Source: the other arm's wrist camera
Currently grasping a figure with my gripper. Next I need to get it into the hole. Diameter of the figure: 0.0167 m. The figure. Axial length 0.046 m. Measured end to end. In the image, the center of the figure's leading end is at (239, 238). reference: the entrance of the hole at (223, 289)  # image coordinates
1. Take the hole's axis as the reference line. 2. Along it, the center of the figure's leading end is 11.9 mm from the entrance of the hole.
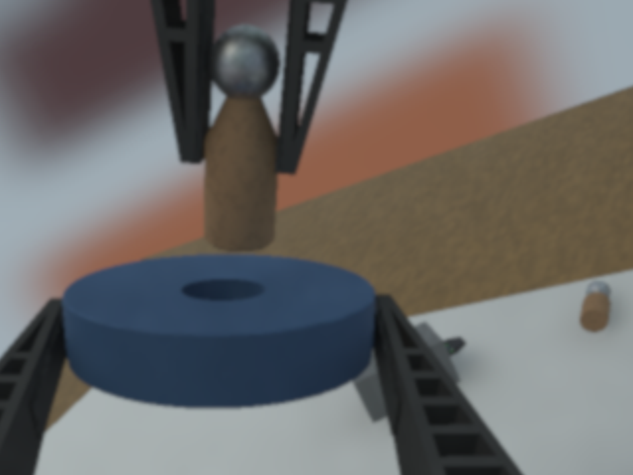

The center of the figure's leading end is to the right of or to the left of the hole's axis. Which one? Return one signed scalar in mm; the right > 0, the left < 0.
4
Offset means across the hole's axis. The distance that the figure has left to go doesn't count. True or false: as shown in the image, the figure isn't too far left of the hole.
True
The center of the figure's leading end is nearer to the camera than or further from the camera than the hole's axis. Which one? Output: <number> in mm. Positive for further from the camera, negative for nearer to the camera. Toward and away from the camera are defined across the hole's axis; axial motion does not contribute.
2
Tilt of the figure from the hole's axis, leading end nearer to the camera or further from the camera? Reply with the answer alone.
Further
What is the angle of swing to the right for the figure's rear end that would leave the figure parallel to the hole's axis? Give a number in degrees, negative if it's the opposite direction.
-2
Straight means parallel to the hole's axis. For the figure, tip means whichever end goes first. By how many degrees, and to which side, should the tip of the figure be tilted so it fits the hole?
2° to the right
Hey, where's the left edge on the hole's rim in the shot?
(180, 289)
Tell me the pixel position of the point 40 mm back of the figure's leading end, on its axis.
(245, 57)
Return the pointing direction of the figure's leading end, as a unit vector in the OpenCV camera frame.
[-0.03, 0.85, 0.53]
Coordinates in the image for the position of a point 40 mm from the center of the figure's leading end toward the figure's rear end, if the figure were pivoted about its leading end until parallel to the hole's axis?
(237, 54)
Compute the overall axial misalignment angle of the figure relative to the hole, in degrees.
12 deg
